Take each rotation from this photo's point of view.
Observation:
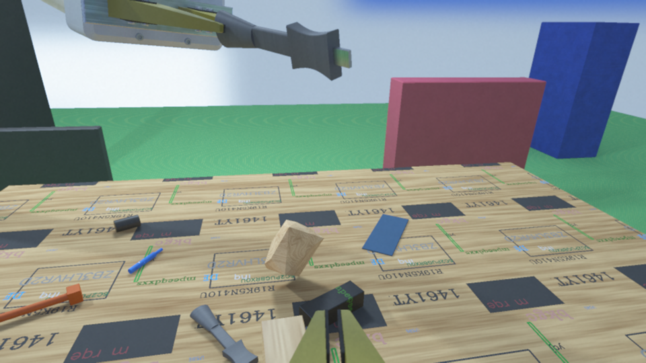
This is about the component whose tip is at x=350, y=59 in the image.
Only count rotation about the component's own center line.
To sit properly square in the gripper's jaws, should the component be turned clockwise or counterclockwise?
clockwise
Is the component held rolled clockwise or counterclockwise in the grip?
counterclockwise
